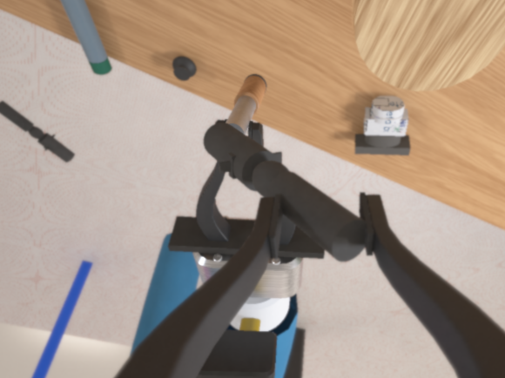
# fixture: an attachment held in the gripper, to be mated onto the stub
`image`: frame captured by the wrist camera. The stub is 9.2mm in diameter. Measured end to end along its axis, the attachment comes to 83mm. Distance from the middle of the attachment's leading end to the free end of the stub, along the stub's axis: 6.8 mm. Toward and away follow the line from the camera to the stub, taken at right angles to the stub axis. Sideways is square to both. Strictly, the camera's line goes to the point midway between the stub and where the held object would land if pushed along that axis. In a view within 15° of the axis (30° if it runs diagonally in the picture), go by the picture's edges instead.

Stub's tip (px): (232,134)
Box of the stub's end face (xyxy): [221, 123, 244, 144]
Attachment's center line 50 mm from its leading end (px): (284,189)
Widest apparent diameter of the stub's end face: 23 px
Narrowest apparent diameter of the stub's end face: 21 px
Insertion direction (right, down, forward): [-0.03, -0.53, 0.85]
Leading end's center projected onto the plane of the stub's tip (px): (223,133)
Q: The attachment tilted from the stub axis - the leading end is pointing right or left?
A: Left
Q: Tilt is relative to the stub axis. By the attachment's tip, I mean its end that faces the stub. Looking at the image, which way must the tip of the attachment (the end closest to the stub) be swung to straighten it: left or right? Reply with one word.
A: right
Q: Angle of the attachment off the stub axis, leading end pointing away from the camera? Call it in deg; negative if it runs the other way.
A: 19
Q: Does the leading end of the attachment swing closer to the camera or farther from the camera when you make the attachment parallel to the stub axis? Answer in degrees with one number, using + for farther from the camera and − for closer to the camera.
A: -19
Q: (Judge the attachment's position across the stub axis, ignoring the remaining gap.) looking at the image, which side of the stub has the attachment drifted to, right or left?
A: left
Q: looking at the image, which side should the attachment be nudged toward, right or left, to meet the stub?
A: right
